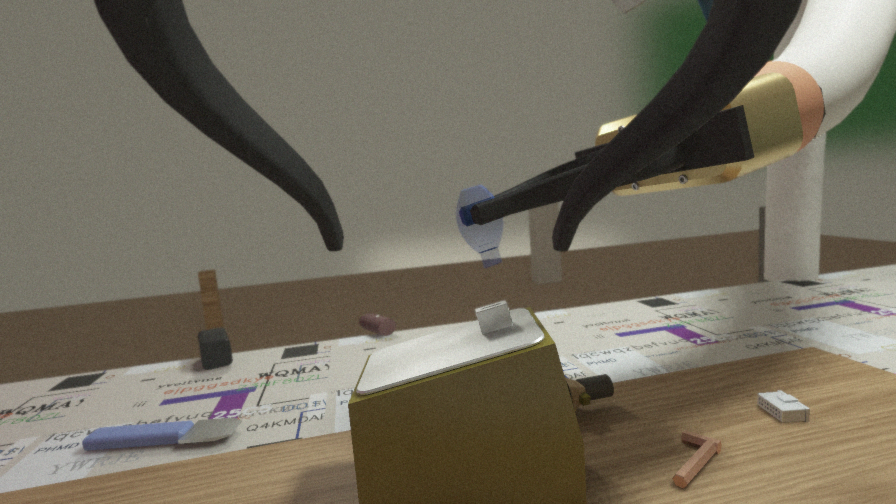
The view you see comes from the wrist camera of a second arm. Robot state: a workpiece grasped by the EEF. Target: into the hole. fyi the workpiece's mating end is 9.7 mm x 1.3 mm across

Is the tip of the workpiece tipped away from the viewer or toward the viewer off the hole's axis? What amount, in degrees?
0°
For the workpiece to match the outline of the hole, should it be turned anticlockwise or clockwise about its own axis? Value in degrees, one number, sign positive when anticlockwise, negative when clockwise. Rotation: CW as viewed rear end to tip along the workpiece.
-18
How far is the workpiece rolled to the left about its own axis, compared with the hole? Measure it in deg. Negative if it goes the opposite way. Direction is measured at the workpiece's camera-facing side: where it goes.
-18
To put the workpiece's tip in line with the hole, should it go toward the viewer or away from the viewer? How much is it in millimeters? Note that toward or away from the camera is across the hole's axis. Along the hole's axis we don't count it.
toward, 0.2 mm
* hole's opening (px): (490, 306)
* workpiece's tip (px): (492, 265)
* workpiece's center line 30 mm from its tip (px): (476, 204)
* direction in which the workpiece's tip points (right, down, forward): [0.27, 0.95, 0.15]
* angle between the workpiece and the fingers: 89°
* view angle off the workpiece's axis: 79°
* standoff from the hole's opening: 19.0 mm
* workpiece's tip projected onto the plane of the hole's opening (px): (503, 302)
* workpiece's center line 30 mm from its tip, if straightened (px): (474, 204)
